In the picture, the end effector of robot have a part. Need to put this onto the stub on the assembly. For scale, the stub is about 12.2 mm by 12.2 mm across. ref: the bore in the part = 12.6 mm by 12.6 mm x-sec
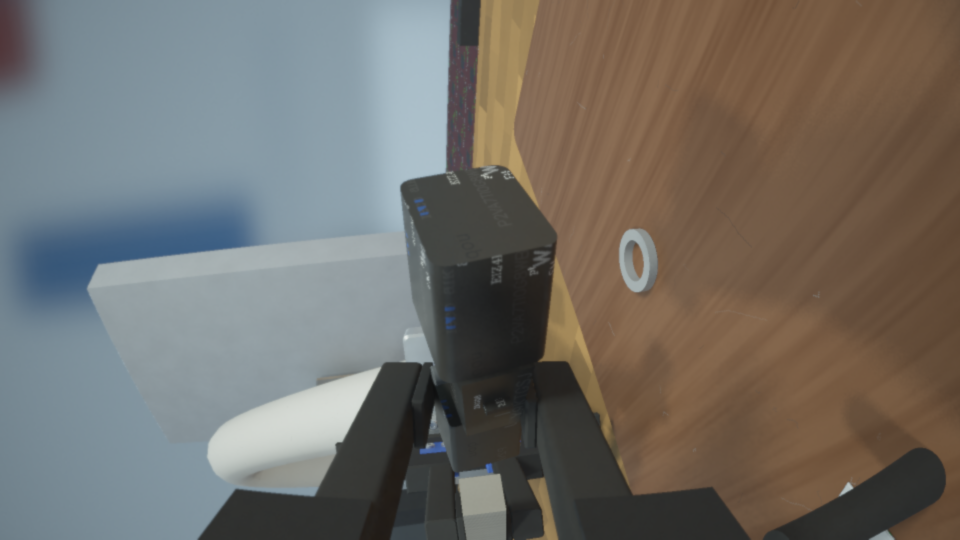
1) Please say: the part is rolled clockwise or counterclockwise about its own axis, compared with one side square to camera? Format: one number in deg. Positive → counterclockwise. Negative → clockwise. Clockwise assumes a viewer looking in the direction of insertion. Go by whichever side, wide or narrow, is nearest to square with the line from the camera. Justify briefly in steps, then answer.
Across its leading end, its midline runs from (444, 445) to (509, 428)
Square to the camera, that would run from (443, 437) to (511, 436)
So it's rolled about 17° counterclockwise
Final answer: 17
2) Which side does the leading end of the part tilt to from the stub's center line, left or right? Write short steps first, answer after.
Leading end at (477, 437)
50 mm back along its center line: (474, 294)
If it were straight, that would be at (466, 295)
The difference has a component of 7.8 px right
At about 5.26 px/mm, that's 7.8 / 5.26 = 1.5 mm
Its rear end leans asin(1.5 / 50) = 2° that way, so its leading end points left
Final answer: Left
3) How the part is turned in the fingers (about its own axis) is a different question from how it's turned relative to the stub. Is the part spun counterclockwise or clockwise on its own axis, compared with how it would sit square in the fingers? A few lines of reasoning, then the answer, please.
Across its leading end, its midline runs from (444, 445) to (509, 428)
Square in the fingers, that would run from (443, 437) to (511, 436)
So it's rolled about 18° counterclockwise
Final answer: Counterclockwise
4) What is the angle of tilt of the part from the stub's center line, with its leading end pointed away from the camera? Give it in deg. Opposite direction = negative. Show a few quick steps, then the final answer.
If it were straight, the part would be seen about 32° from end-on
It's seen about 32° from end-on
Its rear end leans 32 - 32 = 0°
Final answer: 0
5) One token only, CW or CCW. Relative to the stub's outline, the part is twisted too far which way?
CCW
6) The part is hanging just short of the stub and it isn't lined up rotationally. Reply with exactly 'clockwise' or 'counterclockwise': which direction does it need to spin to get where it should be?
clockwise
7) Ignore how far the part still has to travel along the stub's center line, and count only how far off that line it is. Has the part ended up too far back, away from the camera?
Yes
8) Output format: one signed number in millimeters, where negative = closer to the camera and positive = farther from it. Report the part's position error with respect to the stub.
4.9
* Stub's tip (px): (481, 494)
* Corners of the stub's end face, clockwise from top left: (458, 478), (499, 473), (506, 510), (463, 515)
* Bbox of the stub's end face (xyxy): [458, 473, 506, 515]
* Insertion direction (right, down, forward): [0.03, 0.76, 0.65]
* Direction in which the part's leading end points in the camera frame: [0.01, 0.77, 0.64]
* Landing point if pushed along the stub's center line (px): (480, 479)
